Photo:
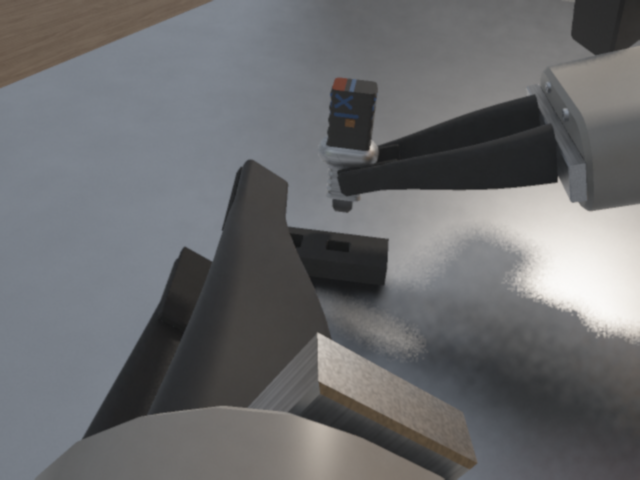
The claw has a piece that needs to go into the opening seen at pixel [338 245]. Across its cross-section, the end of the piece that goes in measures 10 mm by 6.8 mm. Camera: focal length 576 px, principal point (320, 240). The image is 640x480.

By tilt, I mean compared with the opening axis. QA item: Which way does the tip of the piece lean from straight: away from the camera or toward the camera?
The tip leans 2.8° away from the camera.
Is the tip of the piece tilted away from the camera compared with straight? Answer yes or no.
yes
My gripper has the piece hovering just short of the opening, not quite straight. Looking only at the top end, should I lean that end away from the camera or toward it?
Away from the camera.
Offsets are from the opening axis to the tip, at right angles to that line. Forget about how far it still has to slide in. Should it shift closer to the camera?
Yes
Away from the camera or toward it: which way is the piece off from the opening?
away
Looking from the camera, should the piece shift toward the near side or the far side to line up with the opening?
Near side
